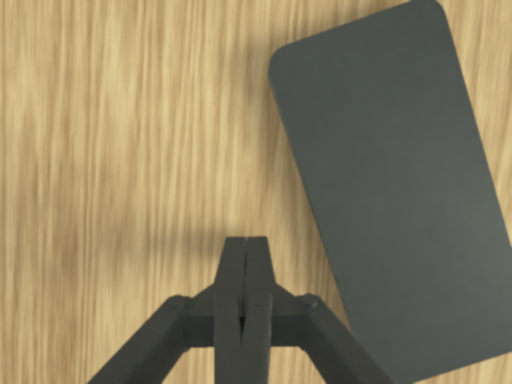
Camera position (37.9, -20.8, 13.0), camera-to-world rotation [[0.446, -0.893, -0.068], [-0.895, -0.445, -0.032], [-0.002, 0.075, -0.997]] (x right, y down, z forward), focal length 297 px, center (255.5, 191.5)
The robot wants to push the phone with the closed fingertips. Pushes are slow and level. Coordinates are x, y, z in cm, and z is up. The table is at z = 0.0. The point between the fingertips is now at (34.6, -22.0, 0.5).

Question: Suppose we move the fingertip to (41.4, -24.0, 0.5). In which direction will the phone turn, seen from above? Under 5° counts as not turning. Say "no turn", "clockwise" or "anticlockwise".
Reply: clockwise
